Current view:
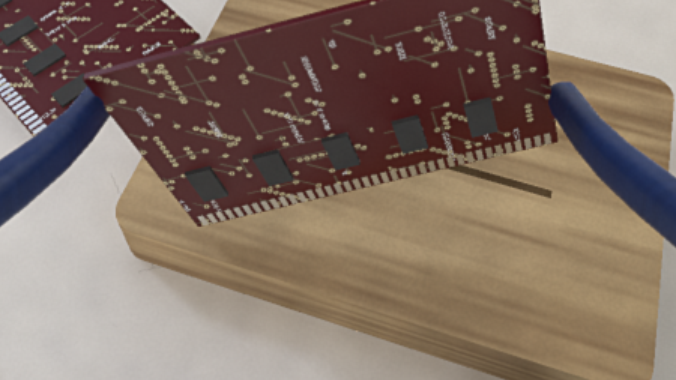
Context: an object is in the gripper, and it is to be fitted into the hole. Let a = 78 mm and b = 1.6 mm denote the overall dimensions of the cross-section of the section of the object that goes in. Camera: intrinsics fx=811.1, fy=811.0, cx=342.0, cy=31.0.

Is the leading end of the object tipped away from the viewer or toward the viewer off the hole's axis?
toward
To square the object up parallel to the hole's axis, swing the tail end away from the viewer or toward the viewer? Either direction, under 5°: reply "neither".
neither
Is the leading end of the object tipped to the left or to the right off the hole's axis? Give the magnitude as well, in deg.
right, 17°
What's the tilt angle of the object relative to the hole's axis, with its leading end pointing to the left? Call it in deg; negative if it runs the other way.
-17
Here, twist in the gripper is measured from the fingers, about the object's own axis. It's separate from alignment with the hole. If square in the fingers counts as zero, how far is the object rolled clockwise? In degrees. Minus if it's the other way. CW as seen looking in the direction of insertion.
-6
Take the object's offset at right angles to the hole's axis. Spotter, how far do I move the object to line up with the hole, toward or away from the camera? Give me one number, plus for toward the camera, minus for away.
-17.2 mm
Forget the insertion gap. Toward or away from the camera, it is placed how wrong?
Too much toward the camera
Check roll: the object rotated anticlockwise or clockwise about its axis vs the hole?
anticlockwise
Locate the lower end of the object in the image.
(372, 183)
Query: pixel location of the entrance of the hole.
(385, 147)
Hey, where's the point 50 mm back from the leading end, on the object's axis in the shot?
(302, 24)
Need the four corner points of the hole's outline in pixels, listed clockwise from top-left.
(238, 101), (546, 189), (545, 196), (235, 108)
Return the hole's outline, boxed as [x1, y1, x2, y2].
[235, 101, 546, 196]
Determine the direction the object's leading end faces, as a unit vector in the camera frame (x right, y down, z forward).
[0.26, 0.66, 0.70]
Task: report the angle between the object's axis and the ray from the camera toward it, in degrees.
35°
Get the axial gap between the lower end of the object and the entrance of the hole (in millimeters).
13.9 mm
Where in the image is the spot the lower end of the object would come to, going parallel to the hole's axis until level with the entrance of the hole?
(370, 212)
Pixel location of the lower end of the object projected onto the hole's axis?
(389, 115)
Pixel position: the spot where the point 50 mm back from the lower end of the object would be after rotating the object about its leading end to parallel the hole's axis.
(387, 35)
